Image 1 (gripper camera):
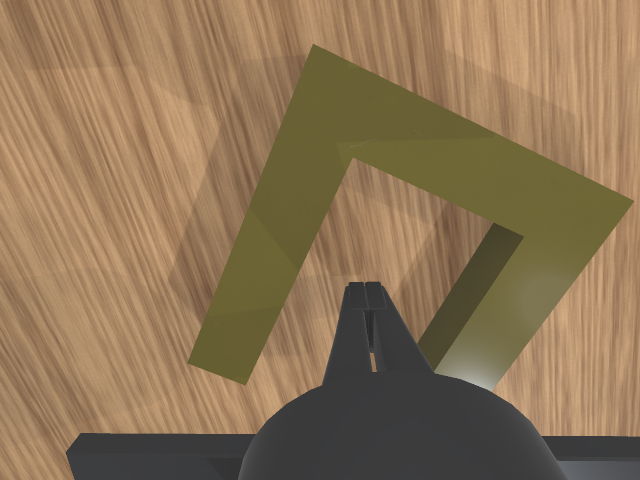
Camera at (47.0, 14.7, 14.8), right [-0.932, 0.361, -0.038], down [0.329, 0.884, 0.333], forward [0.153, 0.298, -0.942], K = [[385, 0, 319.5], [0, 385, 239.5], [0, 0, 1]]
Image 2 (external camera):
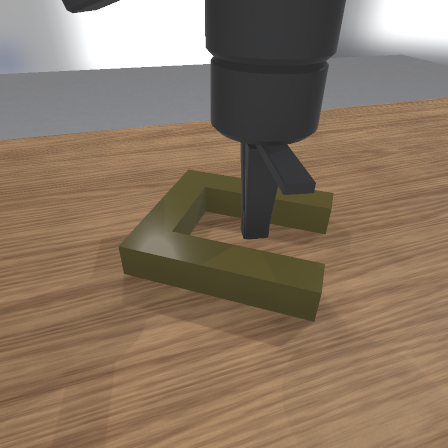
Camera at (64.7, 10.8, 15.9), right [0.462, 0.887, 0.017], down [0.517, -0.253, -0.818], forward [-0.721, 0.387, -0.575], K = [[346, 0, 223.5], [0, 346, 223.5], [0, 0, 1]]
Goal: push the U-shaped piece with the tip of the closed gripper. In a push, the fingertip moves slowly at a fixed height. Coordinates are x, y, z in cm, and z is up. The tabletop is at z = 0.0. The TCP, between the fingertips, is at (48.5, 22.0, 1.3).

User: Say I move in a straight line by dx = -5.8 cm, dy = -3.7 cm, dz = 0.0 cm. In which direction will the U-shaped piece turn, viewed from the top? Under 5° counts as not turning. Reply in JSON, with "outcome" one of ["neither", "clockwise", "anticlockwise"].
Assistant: {"outcome": "neither"}
